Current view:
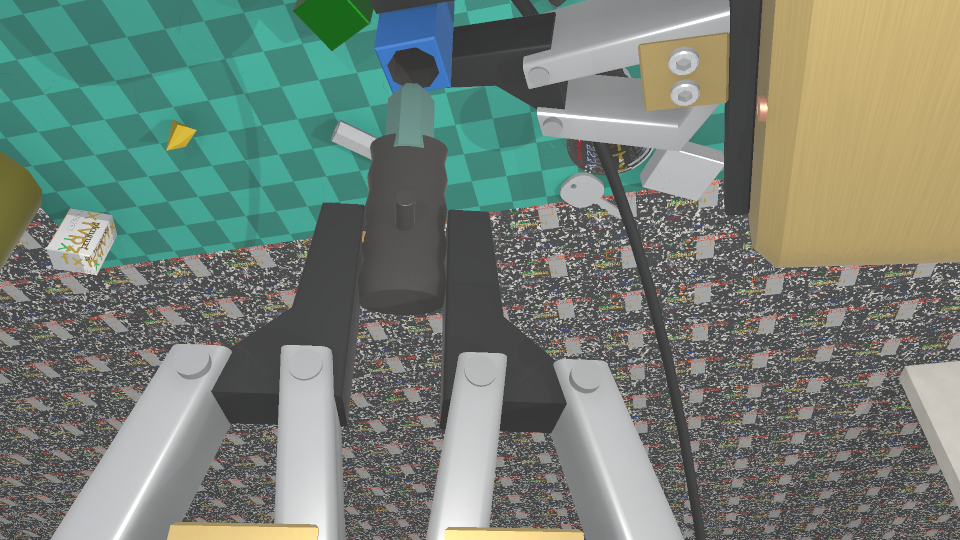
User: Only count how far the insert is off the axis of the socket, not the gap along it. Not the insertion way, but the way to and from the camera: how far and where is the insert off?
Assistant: 1 mm too far from the camera
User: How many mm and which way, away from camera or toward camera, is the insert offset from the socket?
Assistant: 1 mm away from the camera.
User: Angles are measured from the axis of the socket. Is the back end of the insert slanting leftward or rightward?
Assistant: It slants rightward.
